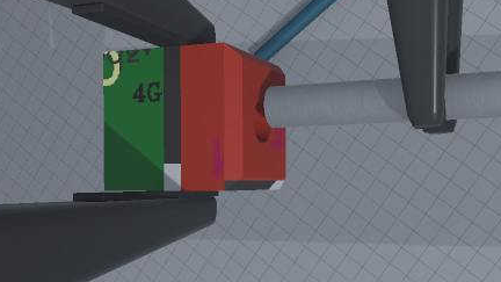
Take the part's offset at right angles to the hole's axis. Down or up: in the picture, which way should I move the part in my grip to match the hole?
down
